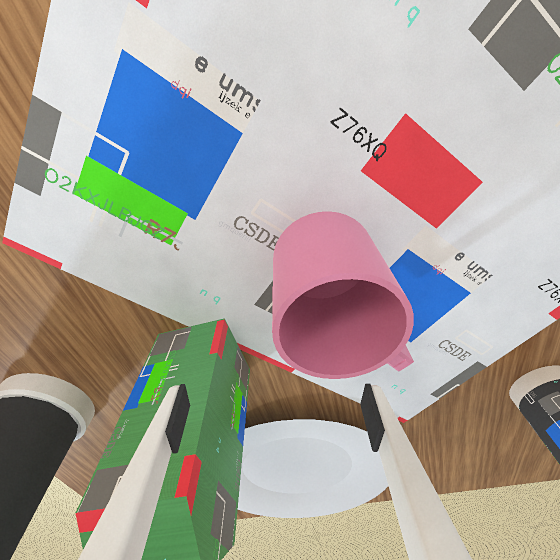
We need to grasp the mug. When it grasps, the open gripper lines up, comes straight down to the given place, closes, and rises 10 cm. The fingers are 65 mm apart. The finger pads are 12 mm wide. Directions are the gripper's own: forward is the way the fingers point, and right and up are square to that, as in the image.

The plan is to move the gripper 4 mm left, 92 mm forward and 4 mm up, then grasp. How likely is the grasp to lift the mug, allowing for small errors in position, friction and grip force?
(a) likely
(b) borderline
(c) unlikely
a

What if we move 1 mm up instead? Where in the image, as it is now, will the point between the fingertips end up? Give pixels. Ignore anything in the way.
(275, 392)

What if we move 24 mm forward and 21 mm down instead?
(275, 380)

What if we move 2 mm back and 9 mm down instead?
(275, 412)

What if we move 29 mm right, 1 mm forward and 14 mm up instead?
(359, 366)

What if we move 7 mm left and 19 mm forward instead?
(260, 356)

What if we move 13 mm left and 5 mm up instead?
(238, 385)

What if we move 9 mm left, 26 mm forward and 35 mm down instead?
(257, 394)

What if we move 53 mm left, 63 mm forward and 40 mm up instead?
(164, 226)
